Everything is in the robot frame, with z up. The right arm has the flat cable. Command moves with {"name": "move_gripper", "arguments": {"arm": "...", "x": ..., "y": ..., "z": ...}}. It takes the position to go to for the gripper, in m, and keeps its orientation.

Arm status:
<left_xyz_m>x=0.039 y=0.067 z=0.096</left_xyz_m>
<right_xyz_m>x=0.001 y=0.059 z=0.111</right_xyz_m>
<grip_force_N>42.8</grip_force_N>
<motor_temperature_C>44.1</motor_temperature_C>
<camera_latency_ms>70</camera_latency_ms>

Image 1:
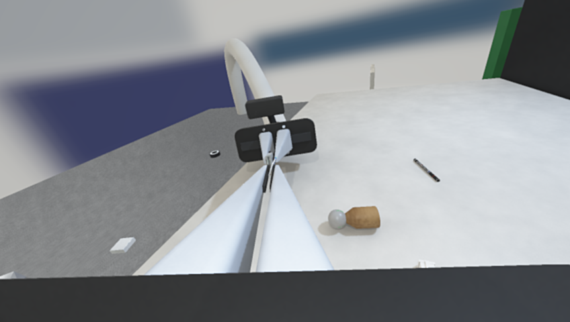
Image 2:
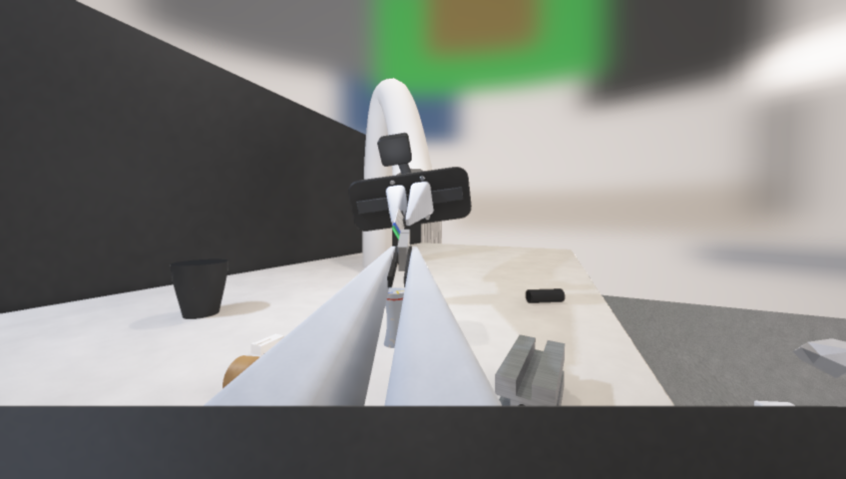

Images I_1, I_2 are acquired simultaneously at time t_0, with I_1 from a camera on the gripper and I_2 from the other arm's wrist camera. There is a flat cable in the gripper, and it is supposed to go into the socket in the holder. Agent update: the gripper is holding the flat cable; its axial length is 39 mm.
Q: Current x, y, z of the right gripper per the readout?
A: x=0.001 y=0.059 z=0.111
